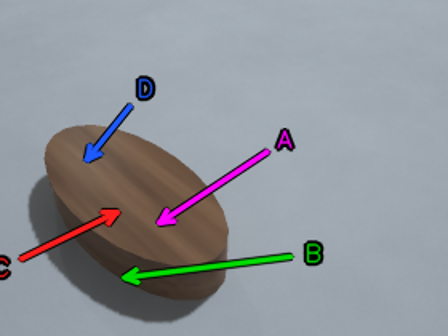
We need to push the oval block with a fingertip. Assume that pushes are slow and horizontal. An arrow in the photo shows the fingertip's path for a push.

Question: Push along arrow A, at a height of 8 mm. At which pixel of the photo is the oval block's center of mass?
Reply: [130, 200]

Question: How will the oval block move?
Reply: It slides, and turns clockwise by about 30° (seen from above).
